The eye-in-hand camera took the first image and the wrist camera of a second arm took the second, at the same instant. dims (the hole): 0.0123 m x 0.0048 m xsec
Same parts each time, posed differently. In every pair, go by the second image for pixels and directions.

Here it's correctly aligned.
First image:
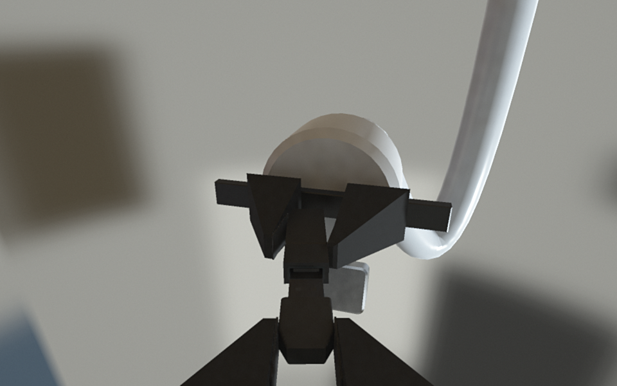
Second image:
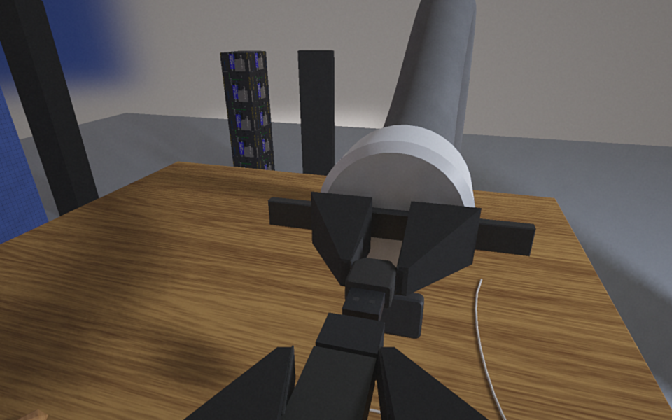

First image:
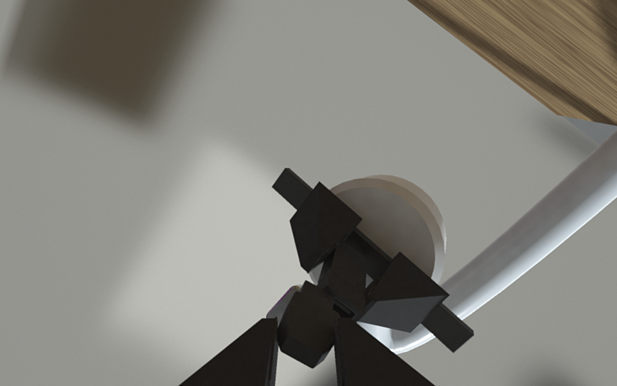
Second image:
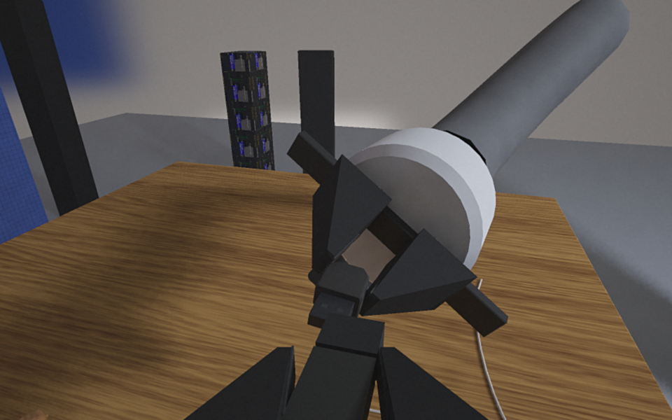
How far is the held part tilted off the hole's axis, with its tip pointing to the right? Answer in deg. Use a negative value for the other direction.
0
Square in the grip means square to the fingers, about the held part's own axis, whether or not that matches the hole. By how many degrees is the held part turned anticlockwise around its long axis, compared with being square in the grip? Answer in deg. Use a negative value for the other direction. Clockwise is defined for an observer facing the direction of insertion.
-26
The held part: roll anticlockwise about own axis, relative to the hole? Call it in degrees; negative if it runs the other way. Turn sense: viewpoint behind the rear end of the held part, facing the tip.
9
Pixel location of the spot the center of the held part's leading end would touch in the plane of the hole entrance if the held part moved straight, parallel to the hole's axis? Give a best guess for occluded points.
[326, 325]
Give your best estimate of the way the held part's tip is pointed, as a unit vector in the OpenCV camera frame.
[-0.26, 0.38, -0.89]

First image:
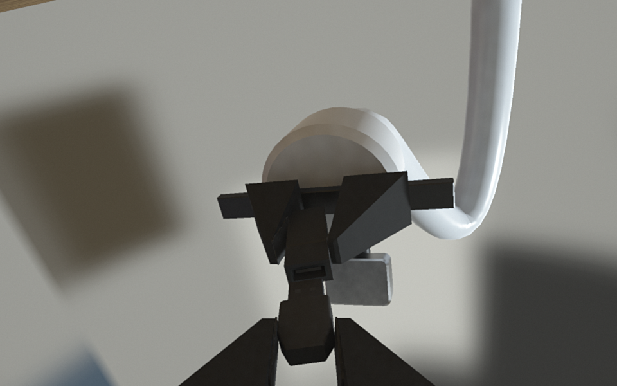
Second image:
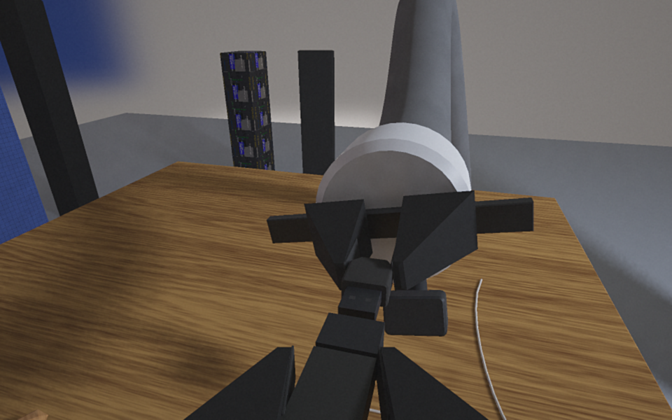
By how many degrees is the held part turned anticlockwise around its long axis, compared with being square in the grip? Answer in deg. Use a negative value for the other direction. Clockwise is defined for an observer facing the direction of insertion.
10
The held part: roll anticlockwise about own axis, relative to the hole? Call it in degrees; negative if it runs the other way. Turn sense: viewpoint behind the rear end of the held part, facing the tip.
-1
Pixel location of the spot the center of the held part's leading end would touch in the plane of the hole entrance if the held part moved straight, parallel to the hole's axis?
[352, 326]
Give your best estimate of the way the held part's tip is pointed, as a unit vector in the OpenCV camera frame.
[-0.26, 0.37, -0.89]

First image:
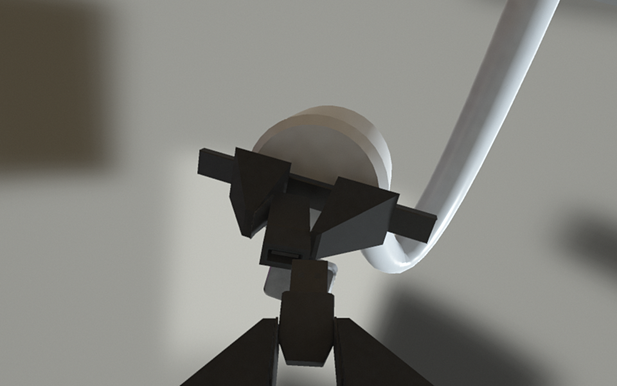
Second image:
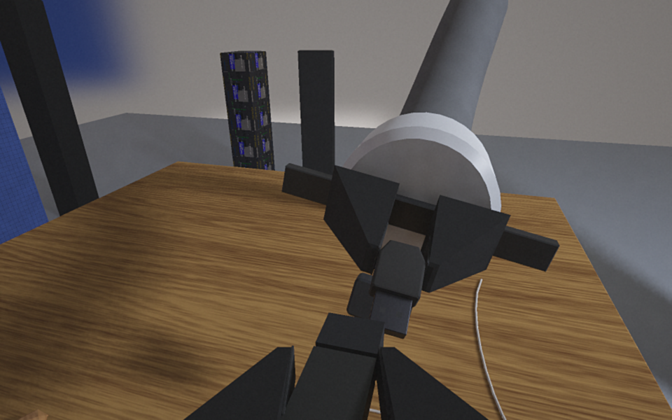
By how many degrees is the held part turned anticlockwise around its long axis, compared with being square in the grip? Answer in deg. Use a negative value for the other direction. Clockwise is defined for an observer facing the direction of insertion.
1
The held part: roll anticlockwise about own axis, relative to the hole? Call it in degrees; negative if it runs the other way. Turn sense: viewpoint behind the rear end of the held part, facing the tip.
12
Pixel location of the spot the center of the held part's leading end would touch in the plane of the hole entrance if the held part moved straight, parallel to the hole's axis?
[383, 344]
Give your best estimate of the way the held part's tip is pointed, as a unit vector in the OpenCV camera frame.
[-0.27, 0.77, -0.57]

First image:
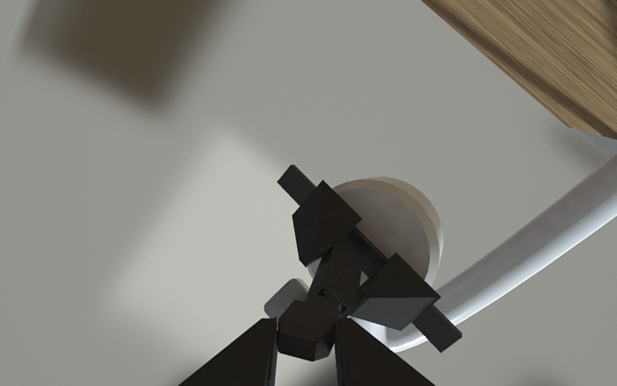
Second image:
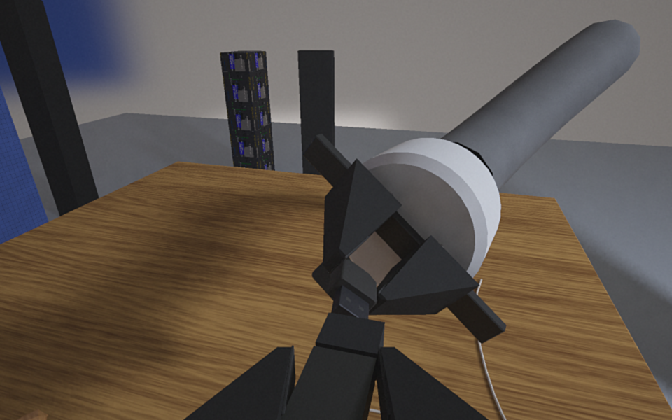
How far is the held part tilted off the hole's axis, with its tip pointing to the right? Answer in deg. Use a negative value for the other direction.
9
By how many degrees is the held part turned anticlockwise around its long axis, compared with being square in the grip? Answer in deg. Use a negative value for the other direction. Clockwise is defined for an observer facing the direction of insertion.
-5
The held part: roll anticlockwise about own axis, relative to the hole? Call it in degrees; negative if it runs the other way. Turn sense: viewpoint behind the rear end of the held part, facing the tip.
36
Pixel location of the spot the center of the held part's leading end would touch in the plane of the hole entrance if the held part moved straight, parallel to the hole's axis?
[344, 333]
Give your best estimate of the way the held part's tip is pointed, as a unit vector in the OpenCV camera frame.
[-0.09, 0.33, -0.94]

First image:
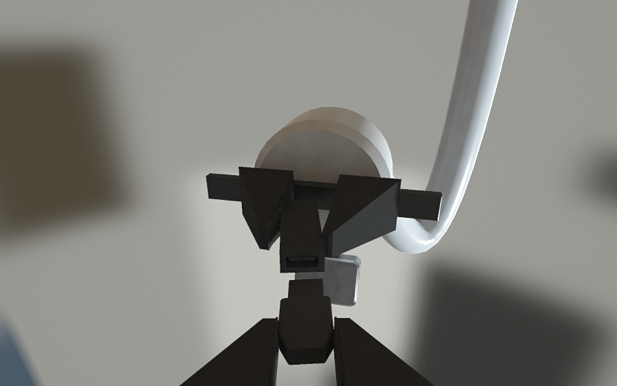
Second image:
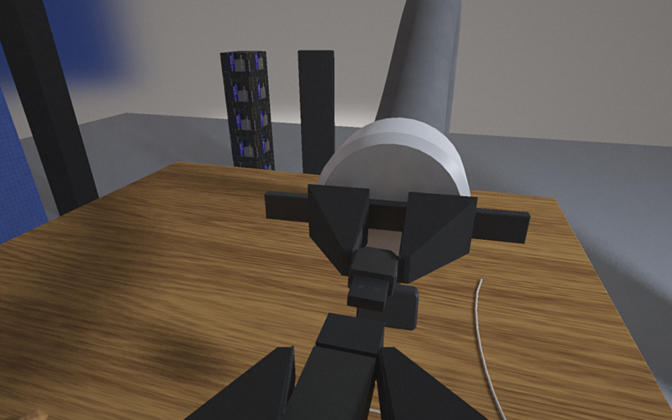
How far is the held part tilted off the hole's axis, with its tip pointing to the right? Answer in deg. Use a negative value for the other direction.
2
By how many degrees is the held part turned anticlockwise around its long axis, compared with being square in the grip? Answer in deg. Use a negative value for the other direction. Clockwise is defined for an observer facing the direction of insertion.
3
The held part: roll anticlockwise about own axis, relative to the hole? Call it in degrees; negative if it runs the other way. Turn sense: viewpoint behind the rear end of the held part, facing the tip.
3
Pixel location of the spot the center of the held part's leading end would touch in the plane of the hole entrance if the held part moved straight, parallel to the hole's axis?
[359, 321]
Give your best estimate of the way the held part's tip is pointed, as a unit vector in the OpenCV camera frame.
[-0.22, 0.39, -0.90]
